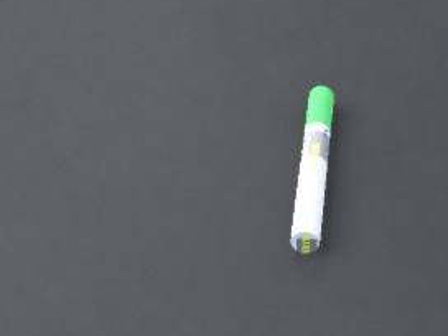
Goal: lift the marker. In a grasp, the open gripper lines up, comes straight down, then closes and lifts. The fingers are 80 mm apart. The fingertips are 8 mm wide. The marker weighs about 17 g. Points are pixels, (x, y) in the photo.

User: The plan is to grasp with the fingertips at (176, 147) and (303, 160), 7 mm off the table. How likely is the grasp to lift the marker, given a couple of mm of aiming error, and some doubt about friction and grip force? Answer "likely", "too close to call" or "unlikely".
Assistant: unlikely
